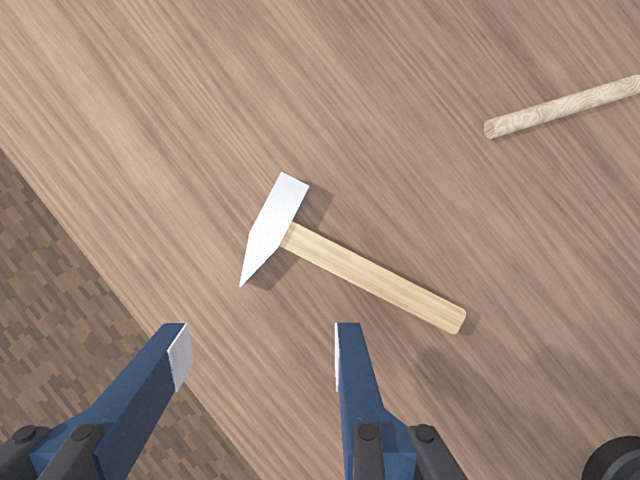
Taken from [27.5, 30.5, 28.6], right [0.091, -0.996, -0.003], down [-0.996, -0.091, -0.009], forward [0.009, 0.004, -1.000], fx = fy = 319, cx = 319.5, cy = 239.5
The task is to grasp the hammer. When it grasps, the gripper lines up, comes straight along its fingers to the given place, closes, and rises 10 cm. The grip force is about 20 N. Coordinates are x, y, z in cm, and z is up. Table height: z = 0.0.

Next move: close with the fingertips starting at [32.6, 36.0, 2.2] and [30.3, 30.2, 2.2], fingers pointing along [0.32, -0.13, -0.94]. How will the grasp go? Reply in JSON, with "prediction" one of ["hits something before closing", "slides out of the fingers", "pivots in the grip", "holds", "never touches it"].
{"prediction": "holds"}
